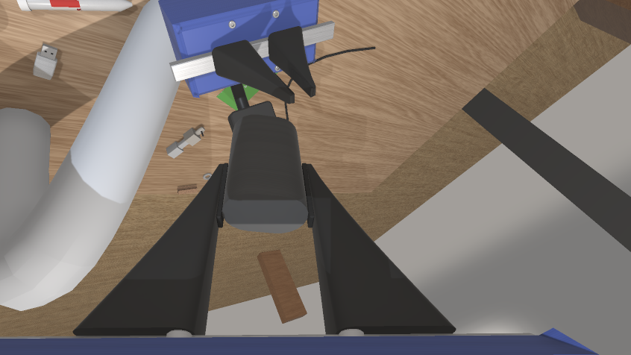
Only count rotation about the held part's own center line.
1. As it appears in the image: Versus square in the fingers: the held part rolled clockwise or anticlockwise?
clockwise

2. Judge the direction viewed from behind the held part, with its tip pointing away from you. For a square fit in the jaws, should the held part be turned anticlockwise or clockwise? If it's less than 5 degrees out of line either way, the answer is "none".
anticlockwise

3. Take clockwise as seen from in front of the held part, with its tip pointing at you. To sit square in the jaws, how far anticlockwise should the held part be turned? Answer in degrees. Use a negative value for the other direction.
-9
